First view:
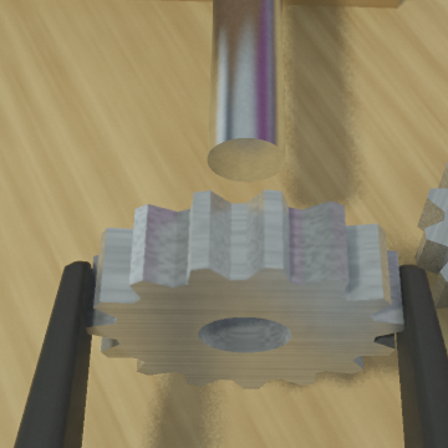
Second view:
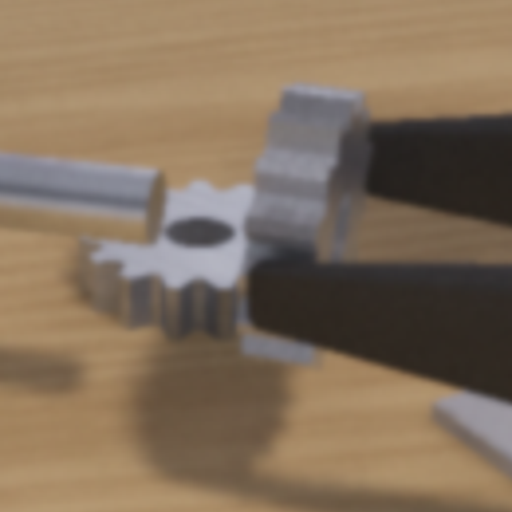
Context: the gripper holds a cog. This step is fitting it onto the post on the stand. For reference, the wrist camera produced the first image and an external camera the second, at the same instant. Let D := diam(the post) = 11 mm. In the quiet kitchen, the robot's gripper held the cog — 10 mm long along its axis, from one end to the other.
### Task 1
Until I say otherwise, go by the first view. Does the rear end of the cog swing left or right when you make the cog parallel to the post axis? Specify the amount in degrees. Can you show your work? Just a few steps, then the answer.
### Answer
Leading end at x=245, y=264
10 mm back along its center line: x=244, y=338
If it were straight, that would be at x=244, y=337
The difference has a component of 0.1 px right
At about 8.11 px/mm, that's 0.1 / 8.11 = 0.0 mm
Its rear end leans asin(0.0 / 10) = 0° that way
Answer: 0 degrees
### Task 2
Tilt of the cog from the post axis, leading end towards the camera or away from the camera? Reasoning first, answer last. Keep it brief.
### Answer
If it were straight, the cog would be seen about 62° from end-on
It's seen about 64° from end-on
Its rear end leans 64 - 62 = 2° away from the camera, so its leading end points towards the camera
Answer: Towards
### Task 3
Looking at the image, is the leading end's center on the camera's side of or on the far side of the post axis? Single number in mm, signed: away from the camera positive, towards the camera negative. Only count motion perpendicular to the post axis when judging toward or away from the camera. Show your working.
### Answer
The first view: leading end at x=245, y=264, post at x=246, y=160
The second view: leading end at x=271, y=220, post at x=156, y=208
Let g be the gap along the axis, d the offset away from the first view's camera, and s the offset to the right in the first view
s ≈ 0.0 mm
In the first view it looks 13.3 mm out along the axis: 0.83 g + 0.56 d = 13.3
In the second view it looks -0.2 mm across the axis (down is positive): 0.87 d - 0.49 s = -0.2
Solving: g = 16.2 mm, d = -0.2 mm
Answer: -0.2
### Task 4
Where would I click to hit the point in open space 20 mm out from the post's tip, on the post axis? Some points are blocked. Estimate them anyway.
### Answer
x=245, y=291
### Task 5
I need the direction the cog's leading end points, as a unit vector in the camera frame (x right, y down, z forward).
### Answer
[0.01, -0.81, 0.59]
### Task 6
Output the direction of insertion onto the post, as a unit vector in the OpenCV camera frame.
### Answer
[0.01, -0.78, 0.63]
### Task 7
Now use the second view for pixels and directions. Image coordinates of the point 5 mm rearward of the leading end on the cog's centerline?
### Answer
x=307, y=226
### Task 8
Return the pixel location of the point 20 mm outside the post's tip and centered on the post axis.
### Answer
x=298, y=225
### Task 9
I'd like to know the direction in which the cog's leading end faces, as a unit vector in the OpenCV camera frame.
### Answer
[-0.90, -0.15, 0.41]
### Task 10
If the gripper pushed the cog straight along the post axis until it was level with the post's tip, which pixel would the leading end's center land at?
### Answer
x=156, y=207
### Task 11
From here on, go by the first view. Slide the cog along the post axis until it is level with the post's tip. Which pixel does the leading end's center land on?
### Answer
x=246, y=159
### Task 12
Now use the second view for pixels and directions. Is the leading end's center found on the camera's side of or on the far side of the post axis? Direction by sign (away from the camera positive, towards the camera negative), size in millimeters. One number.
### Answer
-0.1
